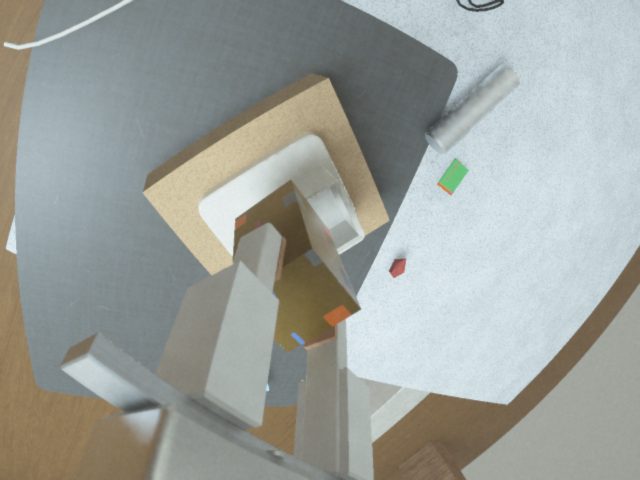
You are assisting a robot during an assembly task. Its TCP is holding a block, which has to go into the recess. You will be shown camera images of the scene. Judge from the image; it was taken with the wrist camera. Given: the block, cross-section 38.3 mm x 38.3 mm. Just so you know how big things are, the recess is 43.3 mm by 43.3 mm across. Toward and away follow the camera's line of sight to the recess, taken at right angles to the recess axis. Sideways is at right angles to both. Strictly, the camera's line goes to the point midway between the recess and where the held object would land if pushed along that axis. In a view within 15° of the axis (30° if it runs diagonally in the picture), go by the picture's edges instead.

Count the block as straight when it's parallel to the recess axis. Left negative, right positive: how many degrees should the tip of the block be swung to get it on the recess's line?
-8°
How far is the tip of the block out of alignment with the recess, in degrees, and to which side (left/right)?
8 degrees, right
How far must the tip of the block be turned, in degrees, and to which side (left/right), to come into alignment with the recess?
8 degrees, left
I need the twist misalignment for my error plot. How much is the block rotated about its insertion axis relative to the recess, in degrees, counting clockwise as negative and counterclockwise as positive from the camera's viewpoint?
7°
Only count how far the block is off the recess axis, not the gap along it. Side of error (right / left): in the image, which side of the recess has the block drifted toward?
Left
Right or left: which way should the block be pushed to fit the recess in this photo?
It should be pushed to the right.
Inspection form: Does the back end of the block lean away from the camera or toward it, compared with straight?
The back end leans 6° toward the camera.
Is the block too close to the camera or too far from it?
Too close
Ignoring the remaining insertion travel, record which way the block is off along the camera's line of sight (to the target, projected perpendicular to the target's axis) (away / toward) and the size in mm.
Toward, 23.7 mm
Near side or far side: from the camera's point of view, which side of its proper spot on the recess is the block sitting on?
Near side
